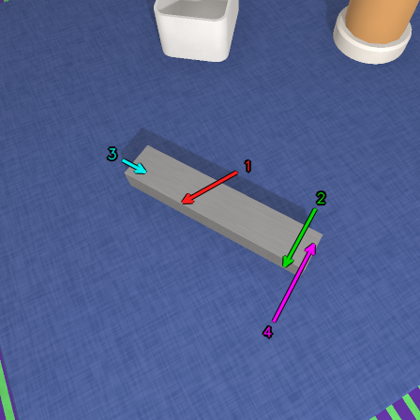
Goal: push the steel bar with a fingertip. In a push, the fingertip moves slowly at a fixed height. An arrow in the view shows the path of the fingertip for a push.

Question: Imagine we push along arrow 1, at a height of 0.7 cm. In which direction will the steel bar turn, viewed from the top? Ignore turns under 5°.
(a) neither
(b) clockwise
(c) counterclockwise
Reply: c
